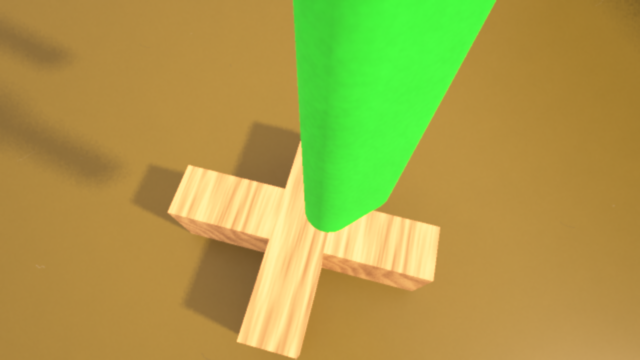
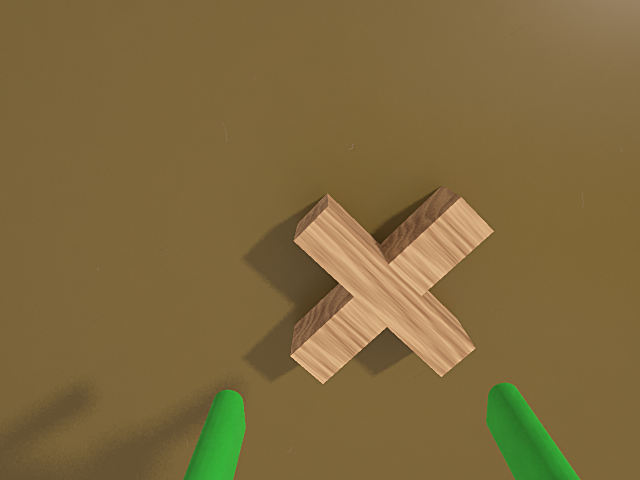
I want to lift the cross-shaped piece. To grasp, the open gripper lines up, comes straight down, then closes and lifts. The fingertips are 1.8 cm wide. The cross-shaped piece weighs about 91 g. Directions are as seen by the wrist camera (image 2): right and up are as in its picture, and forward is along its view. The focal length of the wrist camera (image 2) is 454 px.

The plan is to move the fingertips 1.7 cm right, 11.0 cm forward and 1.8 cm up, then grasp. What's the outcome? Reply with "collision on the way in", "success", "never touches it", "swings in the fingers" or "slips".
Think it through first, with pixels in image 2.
Open fingertips: (309, 305) and (445, 301)
Their height above the table: 0.7 cm
Way in: a finger hits the cross-shaped piece at (461, 335).
Answer: collision on the way in

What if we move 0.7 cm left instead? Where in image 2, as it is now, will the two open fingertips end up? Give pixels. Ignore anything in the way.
(222, 414) and (464, 408)

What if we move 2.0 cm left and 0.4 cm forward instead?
(182, 409) and (418, 403)

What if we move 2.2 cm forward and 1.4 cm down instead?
(254, 428) and (464, 423)

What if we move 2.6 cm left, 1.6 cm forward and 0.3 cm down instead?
(177, 404) and (393, 398)

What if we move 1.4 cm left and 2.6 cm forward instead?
(218, 386) and (422, 381)

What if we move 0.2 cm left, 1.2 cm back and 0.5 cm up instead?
(229, 411) and (494, 404)

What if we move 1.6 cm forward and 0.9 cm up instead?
(252, 371) and (469, 365)

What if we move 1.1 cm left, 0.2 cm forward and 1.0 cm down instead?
(212, 442) and (450, 436)
